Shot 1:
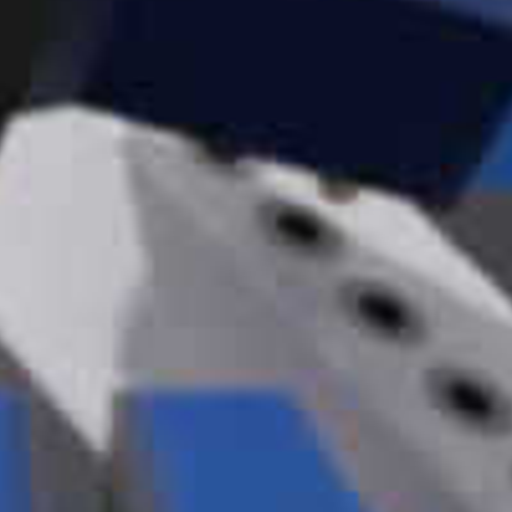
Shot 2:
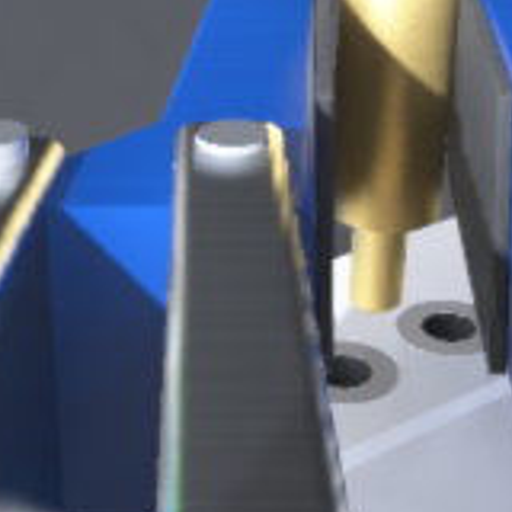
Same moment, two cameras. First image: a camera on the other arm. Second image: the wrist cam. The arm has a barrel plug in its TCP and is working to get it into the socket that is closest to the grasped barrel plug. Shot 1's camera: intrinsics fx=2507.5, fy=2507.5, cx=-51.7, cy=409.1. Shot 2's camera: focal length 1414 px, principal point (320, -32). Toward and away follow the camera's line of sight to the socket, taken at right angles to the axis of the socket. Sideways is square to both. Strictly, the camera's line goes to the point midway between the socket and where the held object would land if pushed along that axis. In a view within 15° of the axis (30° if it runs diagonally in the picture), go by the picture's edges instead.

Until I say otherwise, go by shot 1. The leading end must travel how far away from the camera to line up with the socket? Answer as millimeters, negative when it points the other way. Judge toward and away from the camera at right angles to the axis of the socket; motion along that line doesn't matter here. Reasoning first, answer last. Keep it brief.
Shot 1: leading end at (333, 194), socket at (300, 228)
Shot 2: leading end at (374, 304), socket at (342, 371)
Let g be the gap along the axis, d the offset away from shot 1's camera, and s the offset to the right in shot 1
s ≈ 1.5 mm
In shot 1 it looks 5.1 mm out along the axis: 0.85 g + 0.52 d = 5.1
In shot 2 it looks 3.0 mm across the axis (right is positive): -0.95 d + 0.32 s = 3.0
Solving: g = 7.6 mm, d = -2.7 mm
Answer: 2.7
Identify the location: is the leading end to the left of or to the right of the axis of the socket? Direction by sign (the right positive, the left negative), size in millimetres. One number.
1.5
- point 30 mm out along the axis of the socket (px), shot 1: (412, 18)
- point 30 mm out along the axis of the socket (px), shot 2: (352, 99)
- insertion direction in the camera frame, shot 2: [-0.03, 0.96, 0.28]
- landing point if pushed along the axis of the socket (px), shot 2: (371, 369)
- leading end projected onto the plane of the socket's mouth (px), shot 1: (306, 245)
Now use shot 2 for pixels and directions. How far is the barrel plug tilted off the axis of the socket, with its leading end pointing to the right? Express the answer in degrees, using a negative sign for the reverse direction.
-2
